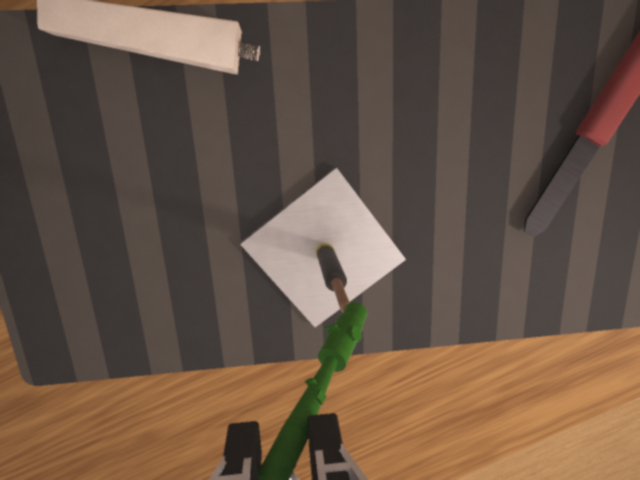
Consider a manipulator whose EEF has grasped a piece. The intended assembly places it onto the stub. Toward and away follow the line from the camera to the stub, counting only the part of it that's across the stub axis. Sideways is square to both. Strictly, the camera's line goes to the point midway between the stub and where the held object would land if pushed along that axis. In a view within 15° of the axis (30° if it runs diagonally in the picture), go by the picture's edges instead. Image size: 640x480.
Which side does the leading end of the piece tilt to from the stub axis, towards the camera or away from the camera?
Towards
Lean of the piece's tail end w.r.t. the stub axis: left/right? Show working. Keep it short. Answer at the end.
Leading end at (356, 310)
50 mm back along its center line: (312, 398)
If it were straight, that would be at (385, 378)
The difference has a component of 76.8 px left
At about 2.92 px/mm, that's 76.8 / 2.92 = 26.3 mm
Its tail end leans asin(26.3 / 50) = 32° that way, so its leading end points right
=> Left
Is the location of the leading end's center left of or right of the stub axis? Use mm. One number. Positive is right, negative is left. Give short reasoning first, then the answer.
Leading end at (356, 310), stub at (346, 308)
Gap along the axis ≈ 2.7 mm
Pushed straight on, it lands at (355, 308)
Its miss has a component of 9.0 px right
Scale that way ≈ 2.18 px/mm
Offset = 9.0 / 2.18 = 4.1 mm
=> 4.1
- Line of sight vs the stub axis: 28°
